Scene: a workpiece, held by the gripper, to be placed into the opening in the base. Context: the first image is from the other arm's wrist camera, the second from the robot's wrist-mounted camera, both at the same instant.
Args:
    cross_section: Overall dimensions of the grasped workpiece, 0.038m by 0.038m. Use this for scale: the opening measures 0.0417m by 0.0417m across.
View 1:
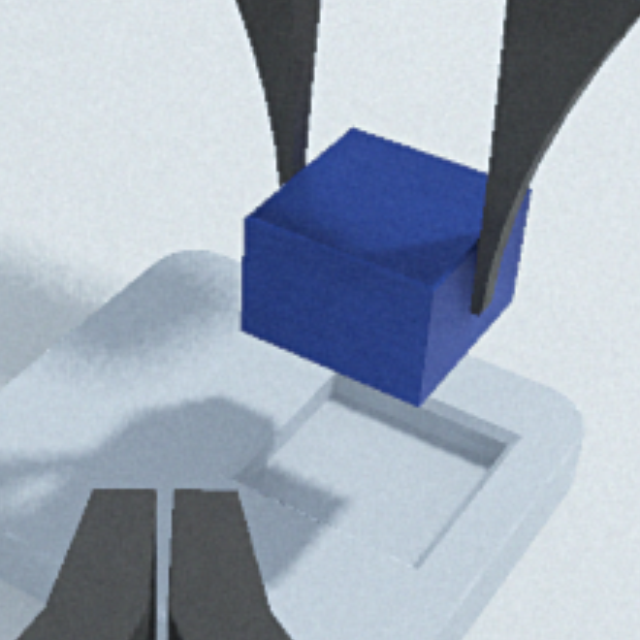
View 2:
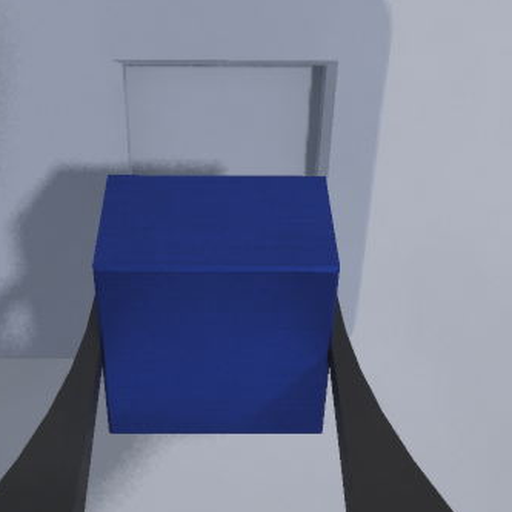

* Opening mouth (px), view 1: (372,454)
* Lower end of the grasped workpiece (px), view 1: (378,318)
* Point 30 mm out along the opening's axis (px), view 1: (384,341)
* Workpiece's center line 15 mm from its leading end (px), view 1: (384,254)
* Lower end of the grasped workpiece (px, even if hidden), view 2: (216,259)
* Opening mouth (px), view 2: (223,157)
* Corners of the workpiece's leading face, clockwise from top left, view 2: (111,176), (321,177), (308,332), (123,332)
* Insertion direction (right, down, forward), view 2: [0.00, -0.63, 0.78]
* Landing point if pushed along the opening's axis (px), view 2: (216,160)
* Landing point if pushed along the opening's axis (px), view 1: (364,453)
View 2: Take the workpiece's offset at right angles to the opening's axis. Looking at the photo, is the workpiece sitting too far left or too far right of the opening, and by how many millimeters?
Too far left, 1.5 mm
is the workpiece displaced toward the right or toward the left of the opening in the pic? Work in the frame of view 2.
toward the left
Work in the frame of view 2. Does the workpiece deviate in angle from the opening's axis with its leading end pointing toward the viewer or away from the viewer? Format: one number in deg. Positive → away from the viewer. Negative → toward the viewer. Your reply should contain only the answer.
0
